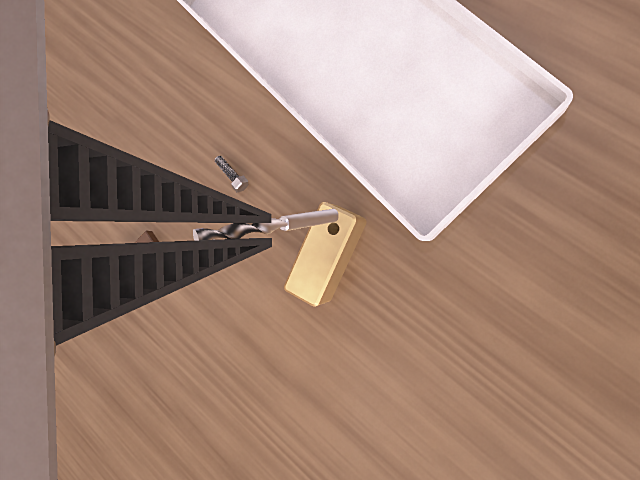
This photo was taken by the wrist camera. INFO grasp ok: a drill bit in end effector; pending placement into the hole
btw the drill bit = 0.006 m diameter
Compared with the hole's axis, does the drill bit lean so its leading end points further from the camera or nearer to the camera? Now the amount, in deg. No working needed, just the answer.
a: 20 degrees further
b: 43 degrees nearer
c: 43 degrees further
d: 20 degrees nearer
d
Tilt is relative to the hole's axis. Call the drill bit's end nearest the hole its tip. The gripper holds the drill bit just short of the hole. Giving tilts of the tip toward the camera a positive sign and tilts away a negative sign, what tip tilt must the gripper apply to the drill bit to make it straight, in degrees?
-20°
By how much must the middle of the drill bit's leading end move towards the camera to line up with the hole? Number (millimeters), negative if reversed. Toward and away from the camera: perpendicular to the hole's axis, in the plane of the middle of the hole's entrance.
-11
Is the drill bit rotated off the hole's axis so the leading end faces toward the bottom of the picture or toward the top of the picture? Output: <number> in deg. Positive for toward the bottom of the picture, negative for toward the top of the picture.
-12
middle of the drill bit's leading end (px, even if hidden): [334, 215]
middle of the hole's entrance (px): [333, 228]
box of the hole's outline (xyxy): [327, 222, 339, 235]
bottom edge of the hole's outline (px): [332, 235]
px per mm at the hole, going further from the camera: 1.8
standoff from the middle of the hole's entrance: 36 mm
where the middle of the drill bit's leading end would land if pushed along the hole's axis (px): [355, 219]
